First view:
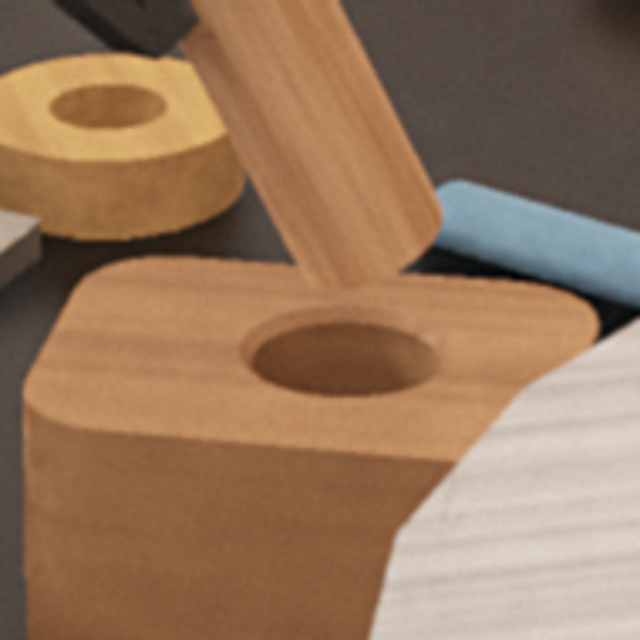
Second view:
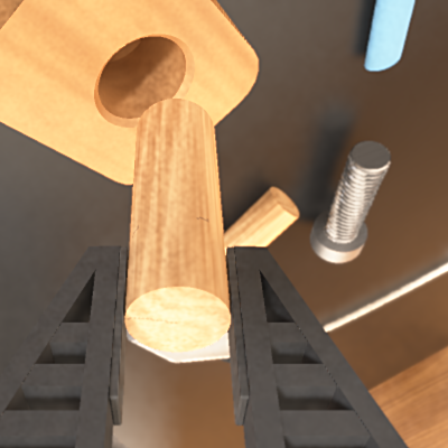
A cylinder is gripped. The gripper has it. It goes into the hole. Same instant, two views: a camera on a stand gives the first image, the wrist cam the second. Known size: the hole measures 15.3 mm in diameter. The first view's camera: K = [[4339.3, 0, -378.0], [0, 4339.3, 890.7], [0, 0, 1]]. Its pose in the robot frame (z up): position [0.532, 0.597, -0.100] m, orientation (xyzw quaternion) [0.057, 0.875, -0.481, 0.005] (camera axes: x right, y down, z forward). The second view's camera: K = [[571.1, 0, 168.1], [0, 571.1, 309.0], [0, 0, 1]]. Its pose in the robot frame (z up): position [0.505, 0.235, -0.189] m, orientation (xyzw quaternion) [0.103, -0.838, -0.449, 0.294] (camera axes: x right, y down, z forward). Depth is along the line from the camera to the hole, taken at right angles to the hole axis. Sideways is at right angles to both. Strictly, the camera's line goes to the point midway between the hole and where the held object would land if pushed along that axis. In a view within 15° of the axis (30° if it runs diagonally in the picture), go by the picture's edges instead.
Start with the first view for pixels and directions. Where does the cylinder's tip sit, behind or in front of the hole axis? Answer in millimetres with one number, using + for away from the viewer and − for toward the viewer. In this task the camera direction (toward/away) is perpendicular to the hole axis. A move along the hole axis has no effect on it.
-1
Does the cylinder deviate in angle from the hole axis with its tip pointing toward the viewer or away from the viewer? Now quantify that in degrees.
away, 7.5 deg
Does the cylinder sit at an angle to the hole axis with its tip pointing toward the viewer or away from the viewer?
away
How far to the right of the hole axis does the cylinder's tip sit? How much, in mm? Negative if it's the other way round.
2
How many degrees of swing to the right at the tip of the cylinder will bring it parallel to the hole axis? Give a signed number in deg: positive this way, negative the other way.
-25.2
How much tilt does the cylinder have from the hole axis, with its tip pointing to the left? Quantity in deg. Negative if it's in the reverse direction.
-25.2
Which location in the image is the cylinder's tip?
(373, 243)
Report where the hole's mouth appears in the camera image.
(345, 350)
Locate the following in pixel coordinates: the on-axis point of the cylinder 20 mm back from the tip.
(269, 43)
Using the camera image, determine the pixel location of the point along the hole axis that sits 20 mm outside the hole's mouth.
(352, 122)
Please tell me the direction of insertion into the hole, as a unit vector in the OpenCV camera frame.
[0.06, 0.84, 0.54]
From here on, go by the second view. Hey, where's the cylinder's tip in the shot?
(175, 134)
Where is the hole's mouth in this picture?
(145, 84)
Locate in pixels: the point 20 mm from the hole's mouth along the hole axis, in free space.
(198, 173)
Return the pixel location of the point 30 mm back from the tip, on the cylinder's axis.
(177, 276)
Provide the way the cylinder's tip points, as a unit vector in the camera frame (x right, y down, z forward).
[0.00, -0.77, 0.63]
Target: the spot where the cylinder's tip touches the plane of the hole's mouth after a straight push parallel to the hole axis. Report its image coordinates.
(150, 92)
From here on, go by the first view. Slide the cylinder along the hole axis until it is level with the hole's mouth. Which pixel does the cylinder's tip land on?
(369, 355)
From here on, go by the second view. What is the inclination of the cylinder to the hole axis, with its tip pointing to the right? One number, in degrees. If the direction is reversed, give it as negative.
16.6
